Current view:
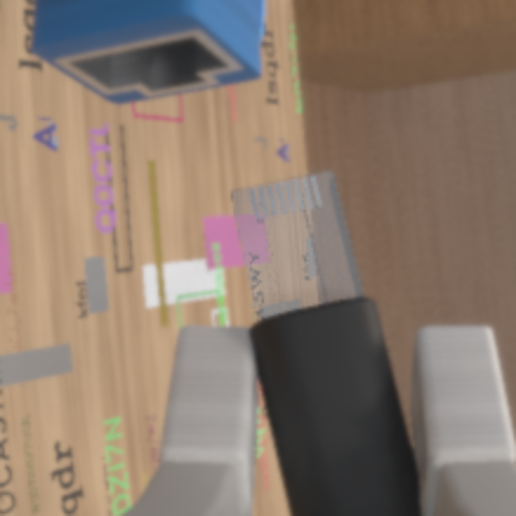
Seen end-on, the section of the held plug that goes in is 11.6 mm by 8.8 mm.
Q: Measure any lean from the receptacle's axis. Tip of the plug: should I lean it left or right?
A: Right.

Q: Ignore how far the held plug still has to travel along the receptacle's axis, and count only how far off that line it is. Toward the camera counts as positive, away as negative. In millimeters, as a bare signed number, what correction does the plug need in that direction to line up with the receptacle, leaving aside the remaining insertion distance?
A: 29.1

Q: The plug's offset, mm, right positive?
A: 12.8 mm

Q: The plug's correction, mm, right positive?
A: -12.8 mm
